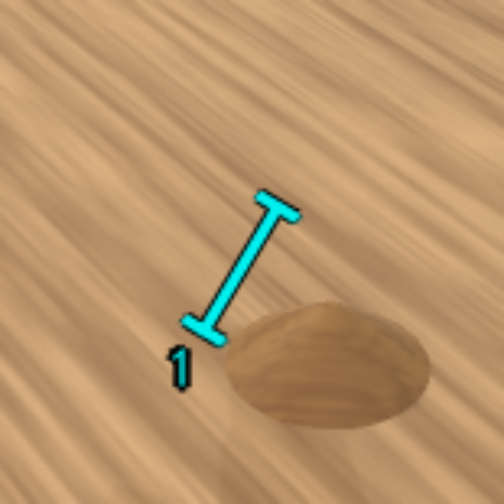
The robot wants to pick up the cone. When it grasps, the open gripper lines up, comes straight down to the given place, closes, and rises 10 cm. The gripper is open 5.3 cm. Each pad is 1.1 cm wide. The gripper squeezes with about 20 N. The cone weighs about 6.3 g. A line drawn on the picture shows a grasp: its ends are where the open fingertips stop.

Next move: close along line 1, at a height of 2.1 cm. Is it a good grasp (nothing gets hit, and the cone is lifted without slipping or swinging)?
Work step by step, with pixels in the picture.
Open fingertips: (203, 330) and (277, 206)
Way in: clear.
Between the pads: nothing. They close 1.6 cm short of it.
Answer: No.
